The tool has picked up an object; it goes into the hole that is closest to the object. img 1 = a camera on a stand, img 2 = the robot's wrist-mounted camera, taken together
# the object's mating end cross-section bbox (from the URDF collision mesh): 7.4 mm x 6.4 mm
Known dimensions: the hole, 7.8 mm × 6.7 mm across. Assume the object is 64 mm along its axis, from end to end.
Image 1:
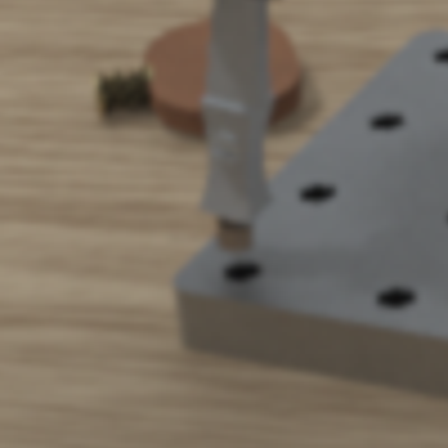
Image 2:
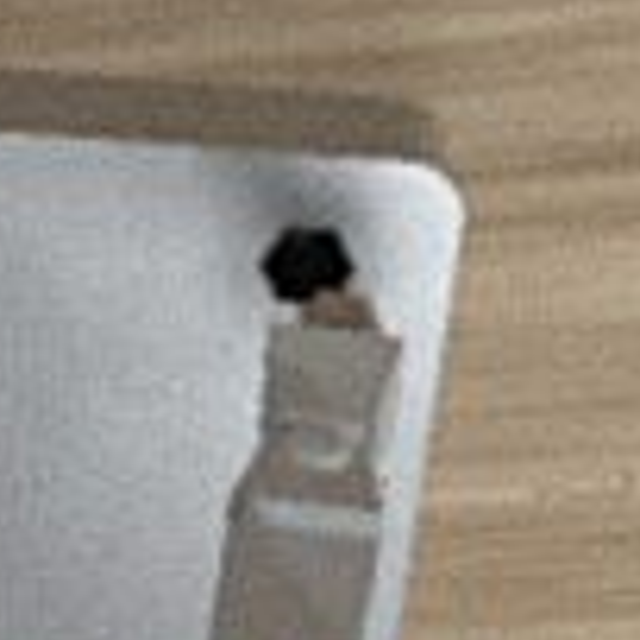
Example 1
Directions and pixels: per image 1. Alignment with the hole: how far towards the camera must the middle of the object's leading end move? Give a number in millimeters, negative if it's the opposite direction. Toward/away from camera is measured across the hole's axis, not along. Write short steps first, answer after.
Image 1: leading end at (234, 243), hole at (242, 271)
Image 2: leading end at (340, 329), hole at (307, 267)
Let g be the gap along the axis, d the offset away from image 1's camera, and s the offset to the right in image 1
s ≈ -0.7 mm
In image 1 it looks 5.1 mm out along the axis: 0.87 g + 0.49 d = 5.1
In image 2 it looks 4.8 mm out along the axis: 0.46 g + 0.82 d + 0.35 s = 4.8
Solving: g = 3.5 mm, d = 4.2 mm
Answer: 4.2

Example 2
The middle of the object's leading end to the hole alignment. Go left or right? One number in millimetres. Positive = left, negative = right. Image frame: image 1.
-0.7

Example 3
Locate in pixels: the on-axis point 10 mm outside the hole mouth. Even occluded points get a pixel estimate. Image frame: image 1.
(235, 221)

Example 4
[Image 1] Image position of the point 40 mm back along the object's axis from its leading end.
(239, 39)

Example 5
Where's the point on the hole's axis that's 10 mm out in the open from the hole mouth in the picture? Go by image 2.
(310, 331)

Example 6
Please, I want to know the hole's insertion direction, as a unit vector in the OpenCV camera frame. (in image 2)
[0.06, -0.52, 0.85]

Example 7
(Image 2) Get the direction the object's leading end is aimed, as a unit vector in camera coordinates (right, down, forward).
[0.18, -0.55, 0.82]

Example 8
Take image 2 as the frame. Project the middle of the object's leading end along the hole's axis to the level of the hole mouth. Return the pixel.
(338, 307)

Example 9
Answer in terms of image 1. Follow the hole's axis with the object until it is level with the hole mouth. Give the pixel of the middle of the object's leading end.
(236, 260)
